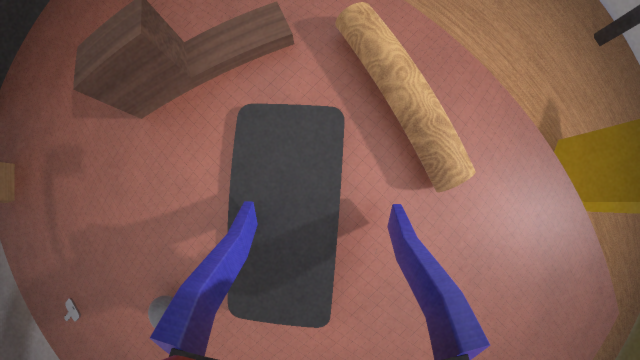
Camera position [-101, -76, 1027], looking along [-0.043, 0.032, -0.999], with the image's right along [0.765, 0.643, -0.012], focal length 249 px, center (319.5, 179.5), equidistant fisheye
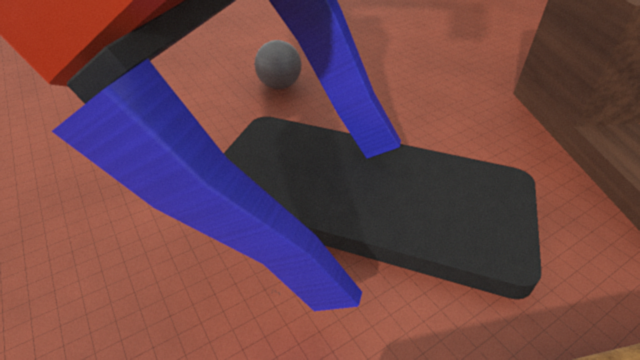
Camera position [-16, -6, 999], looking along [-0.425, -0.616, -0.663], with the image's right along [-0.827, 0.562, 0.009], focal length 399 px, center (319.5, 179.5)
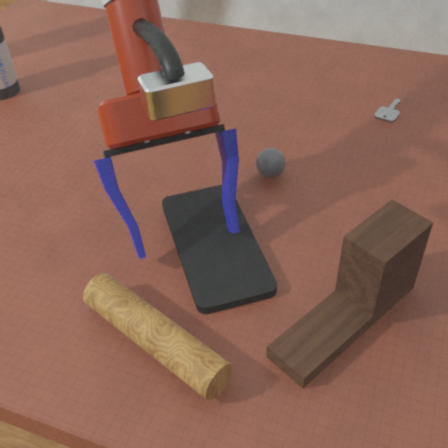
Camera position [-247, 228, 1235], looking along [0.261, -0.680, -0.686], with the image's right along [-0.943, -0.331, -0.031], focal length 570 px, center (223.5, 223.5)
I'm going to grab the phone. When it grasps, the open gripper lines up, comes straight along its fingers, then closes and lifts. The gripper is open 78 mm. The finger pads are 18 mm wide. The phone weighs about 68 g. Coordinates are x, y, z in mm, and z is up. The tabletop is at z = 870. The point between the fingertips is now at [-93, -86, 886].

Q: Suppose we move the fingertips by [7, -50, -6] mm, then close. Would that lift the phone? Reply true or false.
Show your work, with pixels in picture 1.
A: Open fingertips: [220, 276] and [342, 284]
Their height above the table: 10 mm
Way in: clear.
The fingers overlap it by 4 mm from their tips.
Width at the pads: 68 mm
Once gripped, the pads press on it head-on.
Weight: about 68 g
Center of mass: [282, 218]
The pads can hold that.
Answer: true
